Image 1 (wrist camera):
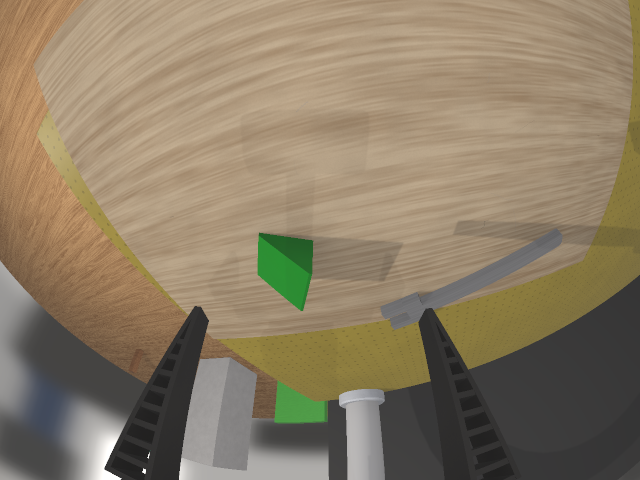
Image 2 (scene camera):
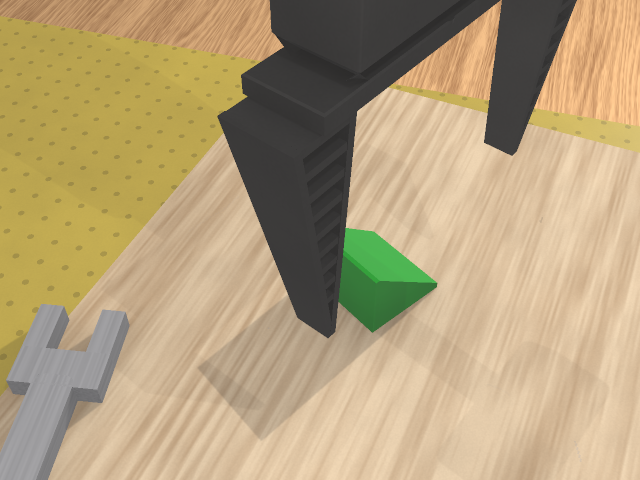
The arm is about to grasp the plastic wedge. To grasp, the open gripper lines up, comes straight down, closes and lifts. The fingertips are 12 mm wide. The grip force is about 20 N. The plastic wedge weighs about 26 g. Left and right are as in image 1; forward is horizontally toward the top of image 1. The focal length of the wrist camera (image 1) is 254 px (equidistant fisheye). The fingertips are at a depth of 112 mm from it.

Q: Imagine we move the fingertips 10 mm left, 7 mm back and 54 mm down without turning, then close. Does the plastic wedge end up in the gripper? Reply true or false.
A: false
